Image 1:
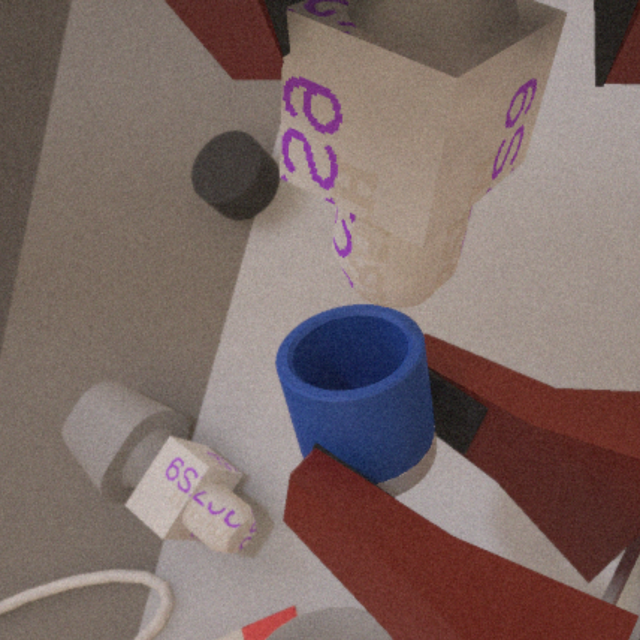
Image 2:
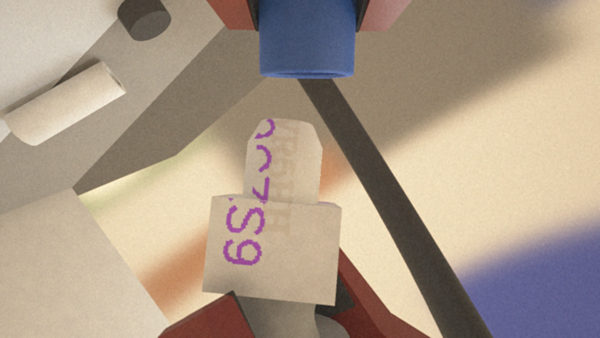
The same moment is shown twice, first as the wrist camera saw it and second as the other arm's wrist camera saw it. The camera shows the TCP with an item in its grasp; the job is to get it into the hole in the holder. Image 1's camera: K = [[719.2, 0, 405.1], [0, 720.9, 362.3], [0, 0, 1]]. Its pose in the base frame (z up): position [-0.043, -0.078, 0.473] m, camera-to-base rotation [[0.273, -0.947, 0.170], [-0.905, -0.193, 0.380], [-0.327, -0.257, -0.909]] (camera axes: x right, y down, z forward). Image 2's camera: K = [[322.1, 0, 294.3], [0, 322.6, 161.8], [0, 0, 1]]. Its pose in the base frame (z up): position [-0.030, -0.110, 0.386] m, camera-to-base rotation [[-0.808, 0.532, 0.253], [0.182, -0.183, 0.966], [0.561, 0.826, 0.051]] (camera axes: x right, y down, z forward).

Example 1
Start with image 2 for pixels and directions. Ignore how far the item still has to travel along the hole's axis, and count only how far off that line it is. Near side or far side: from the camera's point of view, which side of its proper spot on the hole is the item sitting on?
Near side

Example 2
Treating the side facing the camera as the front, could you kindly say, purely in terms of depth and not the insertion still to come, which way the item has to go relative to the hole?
Toward the back

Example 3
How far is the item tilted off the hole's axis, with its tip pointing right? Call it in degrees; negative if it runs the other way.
4.4

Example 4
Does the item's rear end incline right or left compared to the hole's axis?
Left

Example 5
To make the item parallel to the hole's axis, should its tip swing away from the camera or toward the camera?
Toward

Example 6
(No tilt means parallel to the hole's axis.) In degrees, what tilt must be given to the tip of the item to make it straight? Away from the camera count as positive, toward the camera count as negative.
-14.6°
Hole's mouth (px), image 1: (349, 347)
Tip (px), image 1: (391, 279)
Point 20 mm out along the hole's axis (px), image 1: (326, 236)
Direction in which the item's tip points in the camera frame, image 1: [-0.14, 0.70, 0.70]
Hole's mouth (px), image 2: (306, 75)
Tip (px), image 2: (287, 124)
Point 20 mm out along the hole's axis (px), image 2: (305, 153)
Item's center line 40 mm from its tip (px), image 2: (272, 293)
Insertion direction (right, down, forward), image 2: [0.01, -0.98, -0.19]
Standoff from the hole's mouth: 1.19 cm
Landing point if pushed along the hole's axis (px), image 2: (287, 73)
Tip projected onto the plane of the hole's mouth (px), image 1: (400, 342)
